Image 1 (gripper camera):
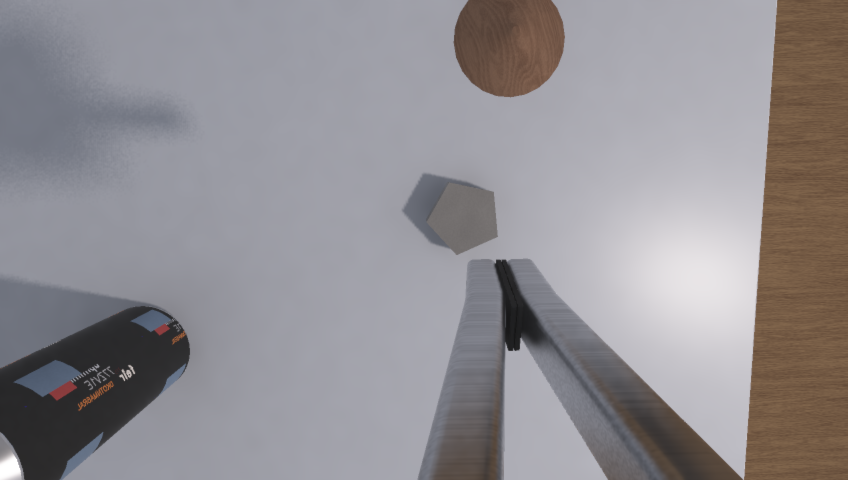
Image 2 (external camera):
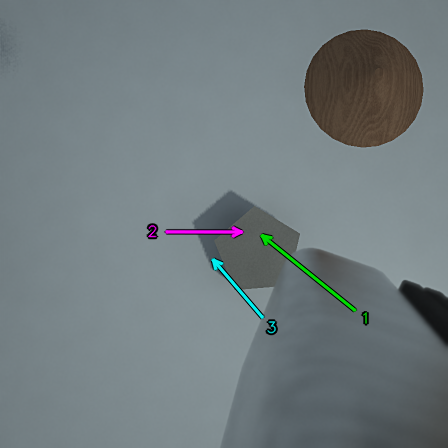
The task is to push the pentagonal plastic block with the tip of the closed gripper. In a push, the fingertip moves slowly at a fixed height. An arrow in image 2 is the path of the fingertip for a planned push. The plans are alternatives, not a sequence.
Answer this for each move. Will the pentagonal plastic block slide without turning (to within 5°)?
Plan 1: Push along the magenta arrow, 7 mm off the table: No
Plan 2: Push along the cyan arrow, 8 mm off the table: No
